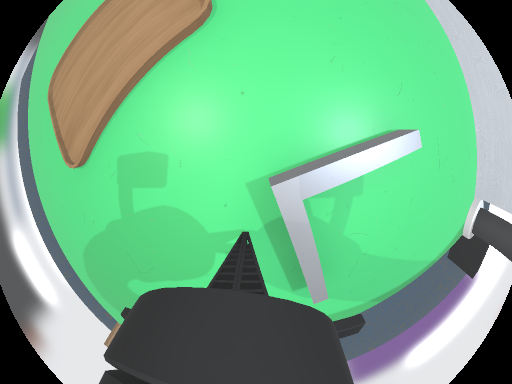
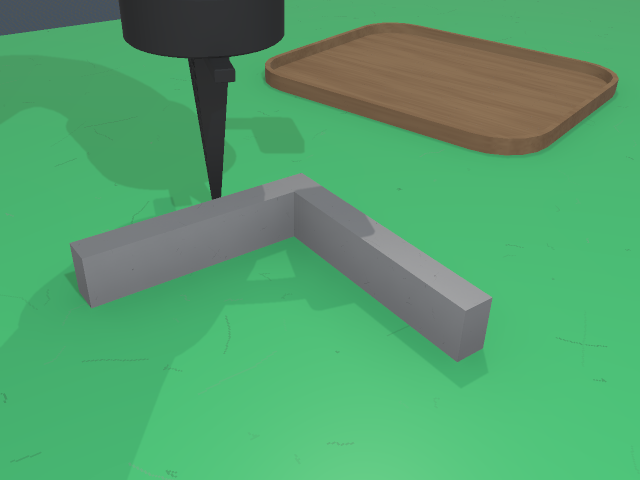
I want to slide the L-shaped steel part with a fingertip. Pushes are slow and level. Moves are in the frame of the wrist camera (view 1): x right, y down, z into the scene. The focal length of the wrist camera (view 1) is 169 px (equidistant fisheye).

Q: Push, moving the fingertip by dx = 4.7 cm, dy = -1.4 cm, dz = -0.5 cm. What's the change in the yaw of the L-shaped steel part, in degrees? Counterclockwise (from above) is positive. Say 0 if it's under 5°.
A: 0

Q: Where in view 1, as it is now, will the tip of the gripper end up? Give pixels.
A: [305, 216]
